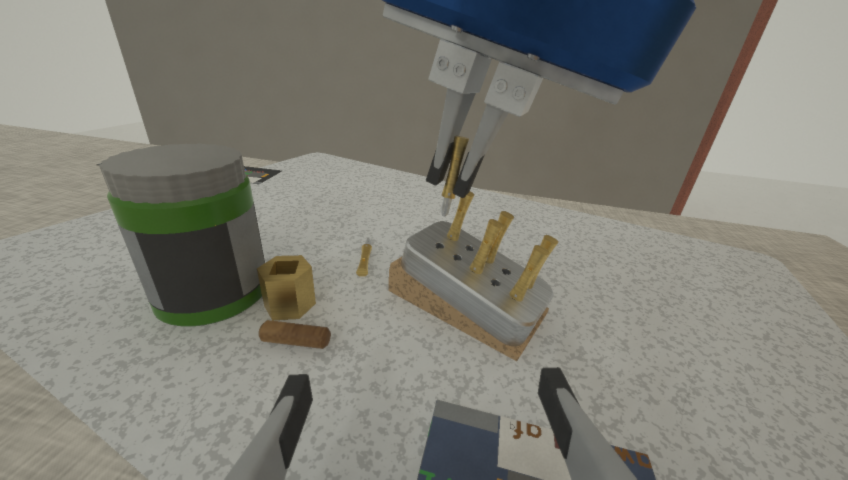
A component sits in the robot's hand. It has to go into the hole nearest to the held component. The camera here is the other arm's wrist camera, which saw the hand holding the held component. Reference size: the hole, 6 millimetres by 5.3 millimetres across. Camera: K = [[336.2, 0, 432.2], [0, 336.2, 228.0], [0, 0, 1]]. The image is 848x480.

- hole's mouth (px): (439, 245)
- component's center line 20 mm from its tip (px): (451, 181)
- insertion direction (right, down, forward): [-0.24, 0.80, 0.55]
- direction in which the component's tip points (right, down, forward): [-0.20, 0.90, 0.39]
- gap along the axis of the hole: 21 mm
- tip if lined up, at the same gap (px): (449, 217)
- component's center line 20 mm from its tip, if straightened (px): (453, 184)
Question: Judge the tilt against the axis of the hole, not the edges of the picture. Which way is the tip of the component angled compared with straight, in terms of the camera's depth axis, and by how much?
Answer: Toward the camera, 11°
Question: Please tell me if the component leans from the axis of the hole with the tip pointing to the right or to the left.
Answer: right
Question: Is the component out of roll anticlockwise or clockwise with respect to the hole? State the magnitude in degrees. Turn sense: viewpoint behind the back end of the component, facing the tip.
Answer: Can't tell exactly from this view: probably between 8° clockwise and 36° anticlockwise. I'd look again from closer, or from another side.
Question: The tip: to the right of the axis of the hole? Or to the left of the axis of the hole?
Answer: left
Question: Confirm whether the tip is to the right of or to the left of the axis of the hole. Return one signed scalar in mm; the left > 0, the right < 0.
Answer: 3
